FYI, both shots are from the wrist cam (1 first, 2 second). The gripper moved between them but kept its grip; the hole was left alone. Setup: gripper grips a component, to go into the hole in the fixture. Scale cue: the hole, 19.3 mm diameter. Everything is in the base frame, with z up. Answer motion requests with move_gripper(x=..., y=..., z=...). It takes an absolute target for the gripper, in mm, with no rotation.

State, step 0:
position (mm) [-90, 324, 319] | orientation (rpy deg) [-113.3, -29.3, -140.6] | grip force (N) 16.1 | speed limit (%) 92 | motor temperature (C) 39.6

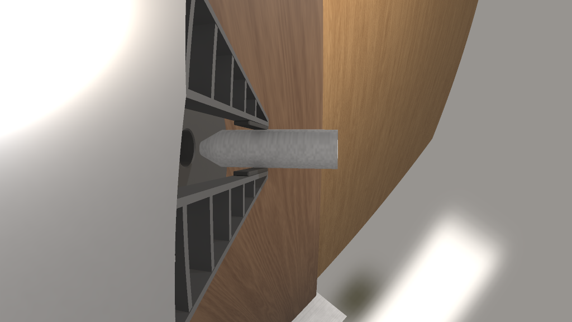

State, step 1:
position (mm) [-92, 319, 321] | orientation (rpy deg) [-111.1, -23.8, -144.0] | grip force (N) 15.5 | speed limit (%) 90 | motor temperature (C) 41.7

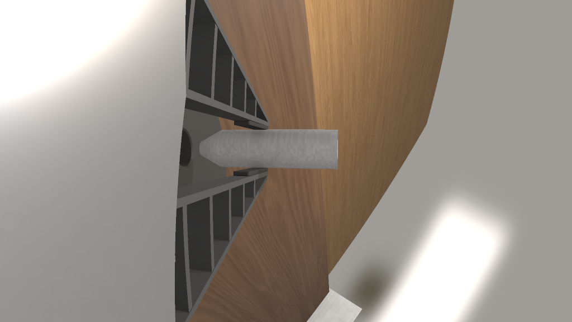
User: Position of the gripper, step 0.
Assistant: [-90, 324, 319]
